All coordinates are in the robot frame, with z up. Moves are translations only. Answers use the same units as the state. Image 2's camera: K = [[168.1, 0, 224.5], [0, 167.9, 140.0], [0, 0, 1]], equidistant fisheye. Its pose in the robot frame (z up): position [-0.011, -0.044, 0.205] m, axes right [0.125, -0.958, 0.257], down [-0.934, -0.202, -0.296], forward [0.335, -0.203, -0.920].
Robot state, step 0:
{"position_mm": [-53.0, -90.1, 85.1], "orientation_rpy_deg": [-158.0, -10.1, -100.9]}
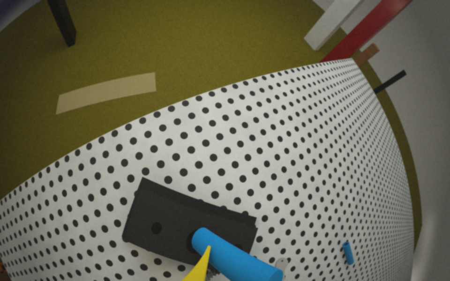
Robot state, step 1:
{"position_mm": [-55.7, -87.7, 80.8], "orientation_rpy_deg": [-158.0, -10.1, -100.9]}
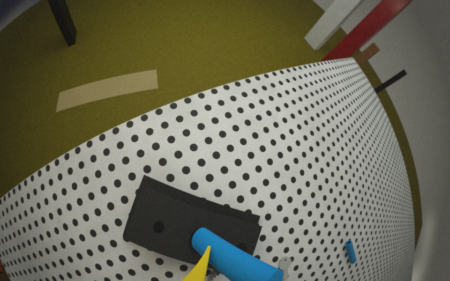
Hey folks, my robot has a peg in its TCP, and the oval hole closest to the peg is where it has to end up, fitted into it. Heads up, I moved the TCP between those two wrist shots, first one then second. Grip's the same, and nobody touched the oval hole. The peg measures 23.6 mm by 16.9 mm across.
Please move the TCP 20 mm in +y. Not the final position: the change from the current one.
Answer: [0.0, 20.0, 0.0]

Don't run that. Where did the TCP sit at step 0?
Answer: [-53.0, -90.1, 85.1]

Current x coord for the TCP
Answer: -55.7

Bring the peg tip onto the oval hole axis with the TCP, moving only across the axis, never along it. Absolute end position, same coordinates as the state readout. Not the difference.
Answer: [-59.9, -88.9, 80.8]
